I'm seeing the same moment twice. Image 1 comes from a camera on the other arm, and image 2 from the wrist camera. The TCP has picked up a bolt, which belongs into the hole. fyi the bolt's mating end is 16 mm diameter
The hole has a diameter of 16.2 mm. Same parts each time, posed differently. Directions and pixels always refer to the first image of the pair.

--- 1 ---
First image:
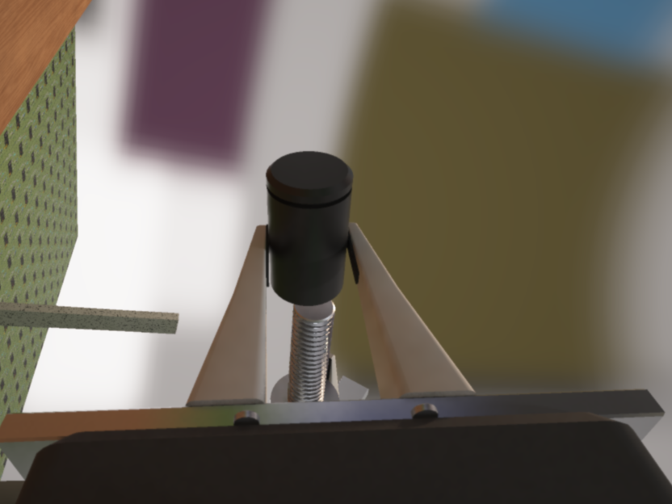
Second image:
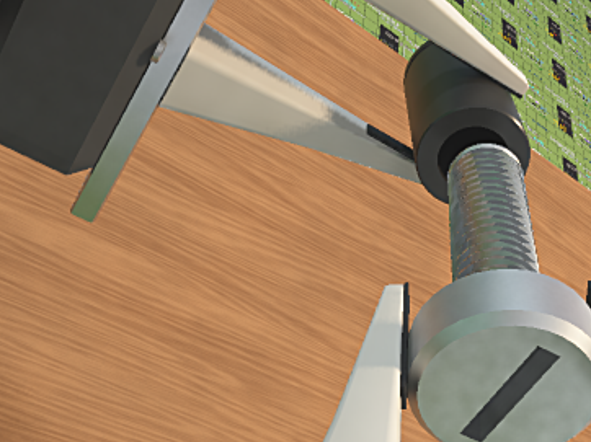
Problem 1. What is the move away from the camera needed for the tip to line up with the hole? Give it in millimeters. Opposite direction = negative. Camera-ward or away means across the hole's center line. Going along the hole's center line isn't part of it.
1

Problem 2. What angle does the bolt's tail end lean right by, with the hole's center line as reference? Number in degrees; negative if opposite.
-3
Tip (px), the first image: (314, 305)
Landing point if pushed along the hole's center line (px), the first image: (315, 281)
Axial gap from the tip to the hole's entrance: 13 mm

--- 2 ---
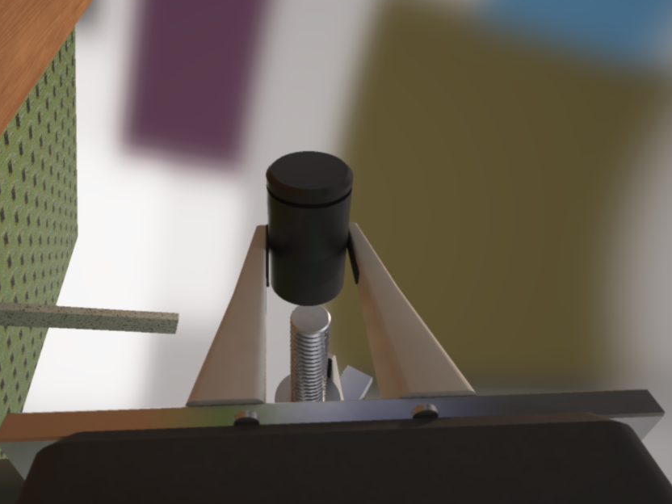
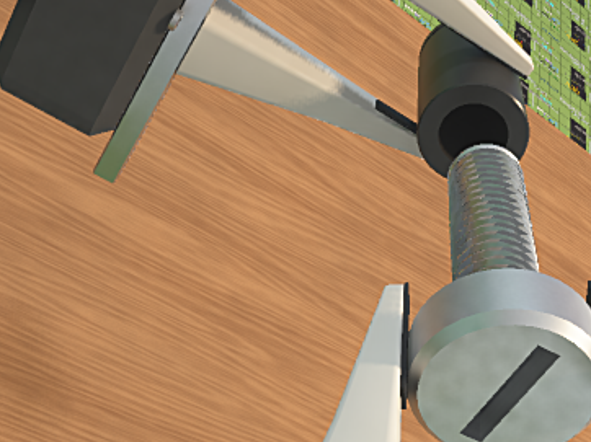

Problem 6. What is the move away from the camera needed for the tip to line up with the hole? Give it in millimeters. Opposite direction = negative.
-1

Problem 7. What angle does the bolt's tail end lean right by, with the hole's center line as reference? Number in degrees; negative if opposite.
0
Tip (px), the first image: (310, 317)
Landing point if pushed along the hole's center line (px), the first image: (311, 277)
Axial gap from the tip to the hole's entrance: 21 mm

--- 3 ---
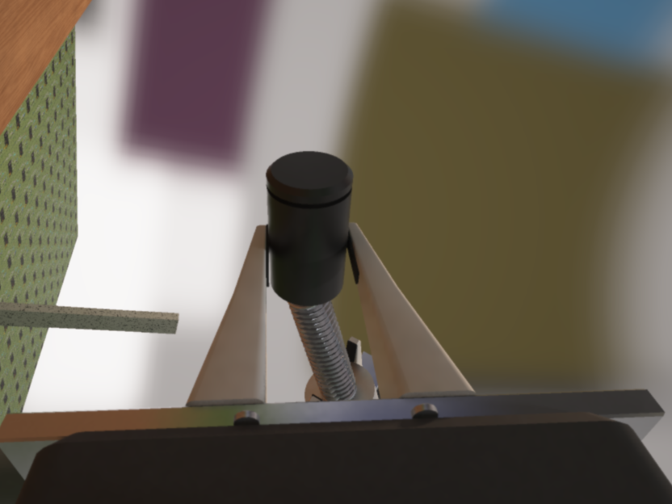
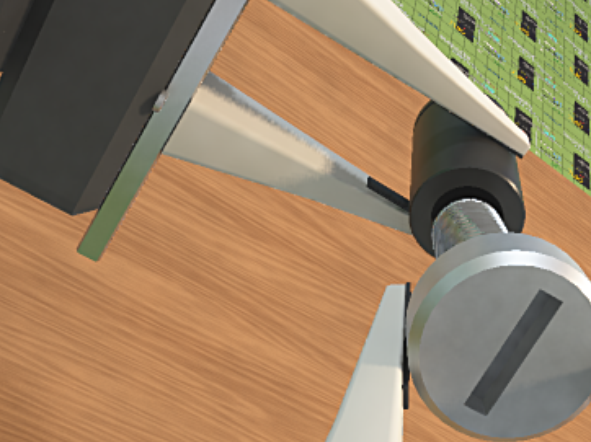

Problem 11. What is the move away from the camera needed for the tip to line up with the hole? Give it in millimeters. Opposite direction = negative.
0

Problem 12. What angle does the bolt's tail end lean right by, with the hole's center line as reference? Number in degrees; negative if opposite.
16
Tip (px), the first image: (306, 292)
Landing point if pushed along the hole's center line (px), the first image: (306, 279)
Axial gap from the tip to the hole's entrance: 7 mm

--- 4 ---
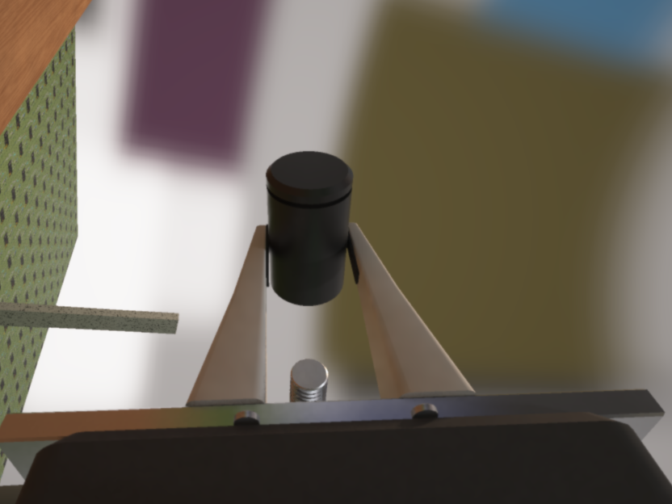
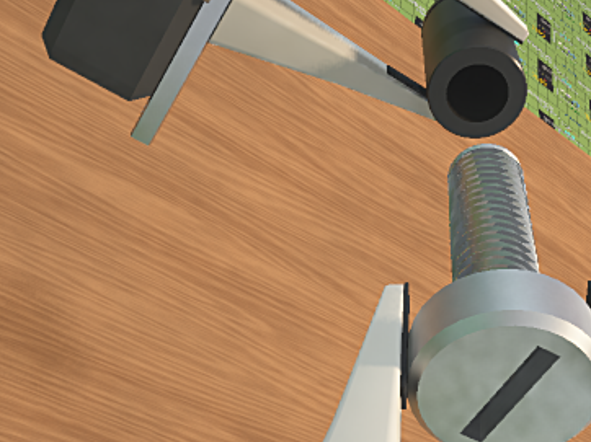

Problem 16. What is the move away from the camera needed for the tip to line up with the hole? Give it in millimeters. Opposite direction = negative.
4

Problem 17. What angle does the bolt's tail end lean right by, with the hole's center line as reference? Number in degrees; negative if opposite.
-1
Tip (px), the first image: (309, 373)
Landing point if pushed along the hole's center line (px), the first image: (312, 288)
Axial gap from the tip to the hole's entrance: 49 mm
